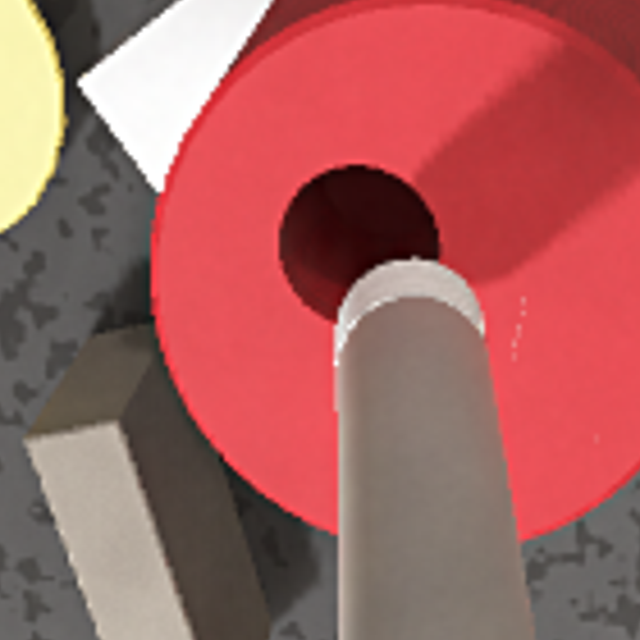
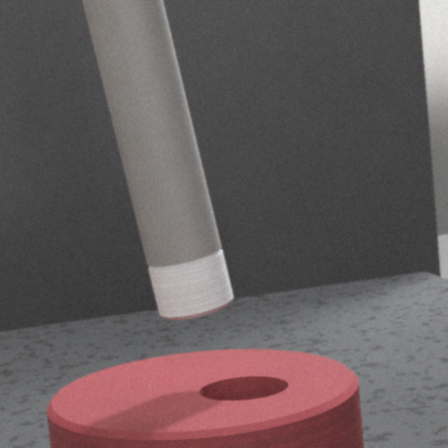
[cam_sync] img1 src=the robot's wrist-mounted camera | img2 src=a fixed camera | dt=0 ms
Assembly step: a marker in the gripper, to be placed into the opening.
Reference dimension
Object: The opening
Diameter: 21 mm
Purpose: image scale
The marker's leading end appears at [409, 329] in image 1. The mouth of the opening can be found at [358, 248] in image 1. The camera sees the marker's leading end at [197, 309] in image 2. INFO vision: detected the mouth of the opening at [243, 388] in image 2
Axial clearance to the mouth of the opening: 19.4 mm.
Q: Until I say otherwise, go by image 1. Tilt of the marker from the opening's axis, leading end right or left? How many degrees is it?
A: 8° left
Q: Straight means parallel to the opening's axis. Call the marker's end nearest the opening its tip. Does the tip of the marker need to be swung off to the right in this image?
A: Yes.
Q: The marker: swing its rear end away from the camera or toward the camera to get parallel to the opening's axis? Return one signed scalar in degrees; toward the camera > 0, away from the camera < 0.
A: -3
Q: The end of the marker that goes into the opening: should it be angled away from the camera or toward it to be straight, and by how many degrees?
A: Toward the camera, 3°
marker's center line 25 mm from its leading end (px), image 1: [417, 413]
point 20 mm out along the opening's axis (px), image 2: [235, 304]
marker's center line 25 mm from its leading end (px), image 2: [172, 206]
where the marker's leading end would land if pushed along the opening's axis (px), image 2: [205, 390]
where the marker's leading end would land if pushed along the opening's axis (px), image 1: [426, 272]
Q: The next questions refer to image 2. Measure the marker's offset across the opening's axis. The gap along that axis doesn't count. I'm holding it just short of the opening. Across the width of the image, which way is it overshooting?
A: To the left.
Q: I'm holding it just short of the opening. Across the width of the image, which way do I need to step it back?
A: To the right.
